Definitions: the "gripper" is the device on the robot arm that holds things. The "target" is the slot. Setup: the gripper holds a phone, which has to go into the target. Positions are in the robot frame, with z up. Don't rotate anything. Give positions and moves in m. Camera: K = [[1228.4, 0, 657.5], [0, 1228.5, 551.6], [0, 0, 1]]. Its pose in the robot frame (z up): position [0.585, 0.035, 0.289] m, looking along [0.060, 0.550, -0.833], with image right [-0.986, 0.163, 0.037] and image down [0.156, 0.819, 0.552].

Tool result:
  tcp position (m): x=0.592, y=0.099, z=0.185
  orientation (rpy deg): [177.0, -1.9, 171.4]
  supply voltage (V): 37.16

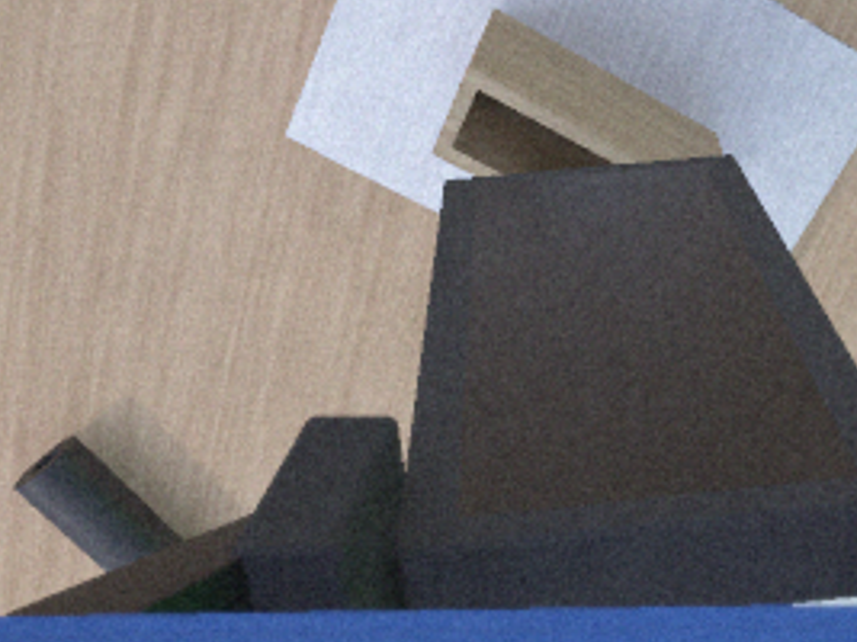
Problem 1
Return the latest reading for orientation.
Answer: [177.0, -1.9, 171.4]
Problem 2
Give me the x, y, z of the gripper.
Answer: x=0.592, y=0.099, z=0.185
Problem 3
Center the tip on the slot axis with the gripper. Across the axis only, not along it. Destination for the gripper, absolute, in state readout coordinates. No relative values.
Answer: x=0.593, y=0.101, z=0.185
